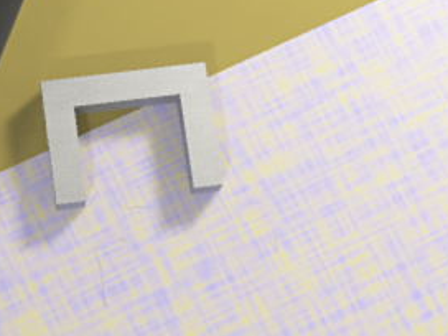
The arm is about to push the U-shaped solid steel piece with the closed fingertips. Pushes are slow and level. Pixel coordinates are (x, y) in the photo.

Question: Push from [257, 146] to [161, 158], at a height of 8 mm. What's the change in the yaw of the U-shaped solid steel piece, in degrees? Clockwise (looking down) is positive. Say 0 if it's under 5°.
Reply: 20
